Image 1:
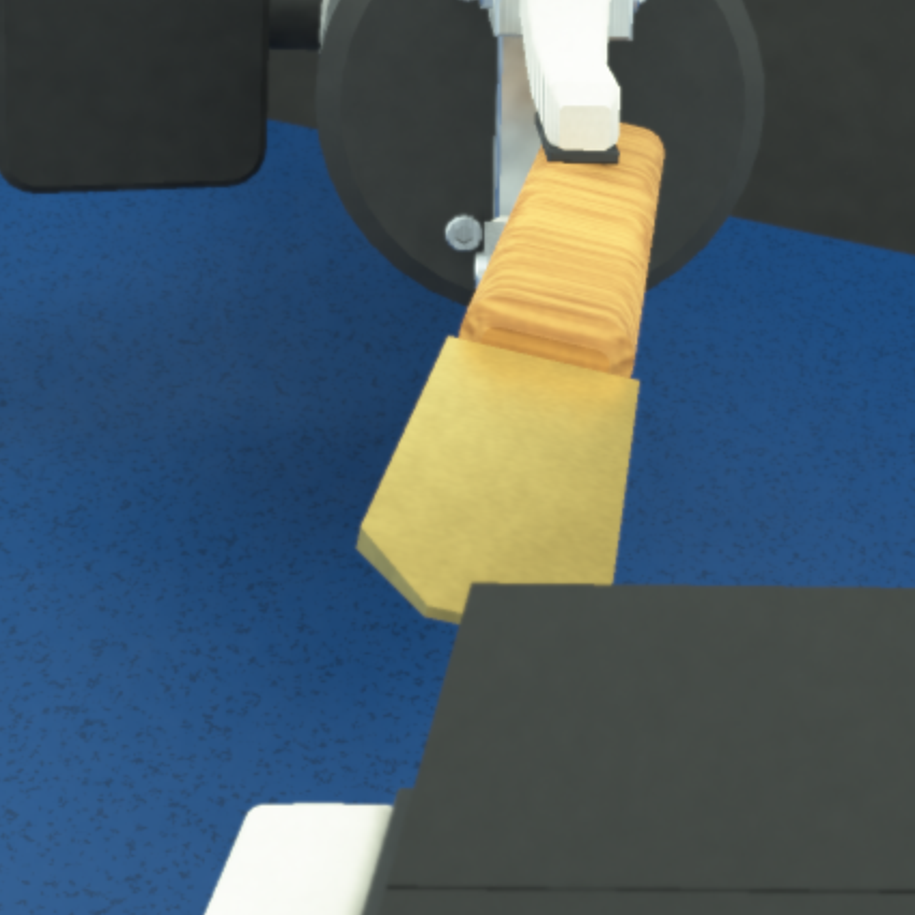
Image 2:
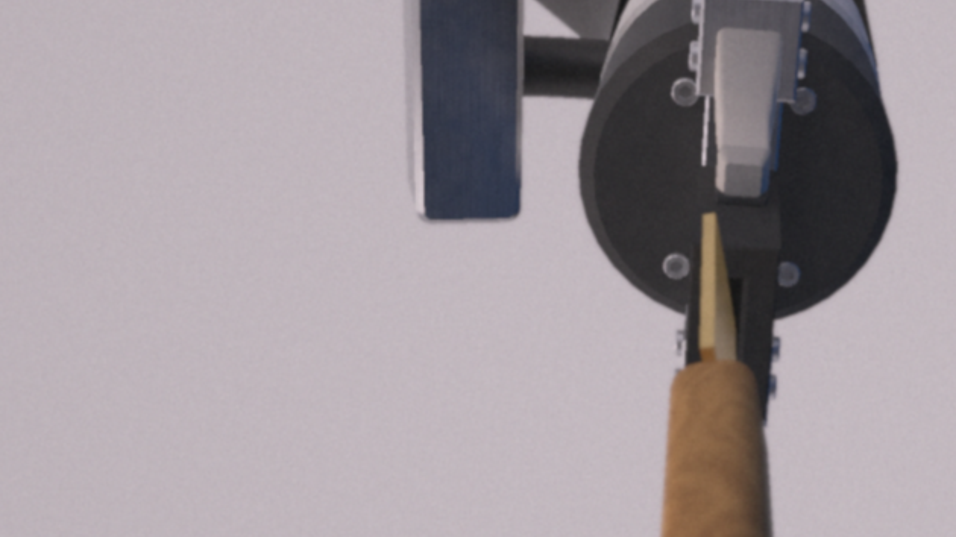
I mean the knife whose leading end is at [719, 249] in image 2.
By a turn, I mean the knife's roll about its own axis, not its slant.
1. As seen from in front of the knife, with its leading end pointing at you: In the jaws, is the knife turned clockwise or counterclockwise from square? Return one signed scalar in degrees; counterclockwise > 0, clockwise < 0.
-11
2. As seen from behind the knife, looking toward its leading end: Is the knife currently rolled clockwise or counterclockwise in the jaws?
Counterclockwise
